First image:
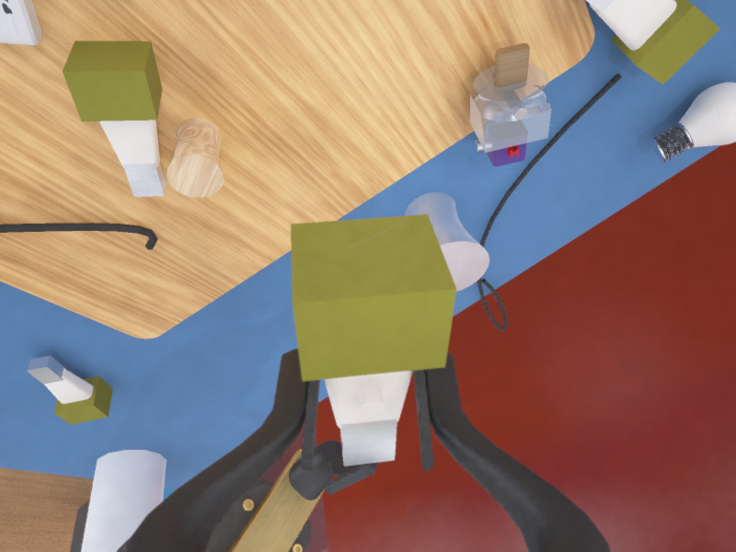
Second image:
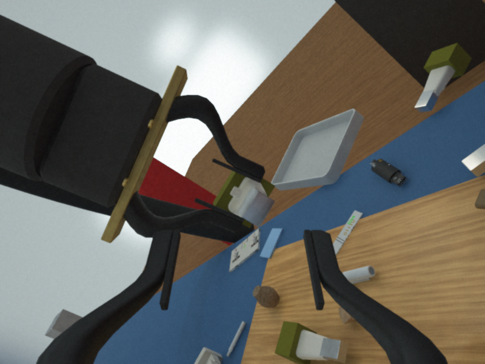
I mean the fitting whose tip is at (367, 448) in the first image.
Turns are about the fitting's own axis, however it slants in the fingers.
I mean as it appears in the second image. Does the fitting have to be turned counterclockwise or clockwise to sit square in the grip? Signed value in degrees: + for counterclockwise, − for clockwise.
7
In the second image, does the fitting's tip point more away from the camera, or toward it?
toward
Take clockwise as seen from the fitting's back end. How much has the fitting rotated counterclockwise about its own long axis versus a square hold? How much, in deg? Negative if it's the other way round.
7
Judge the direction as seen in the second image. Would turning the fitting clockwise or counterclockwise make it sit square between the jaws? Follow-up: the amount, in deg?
counterclockwise, 7 degrees
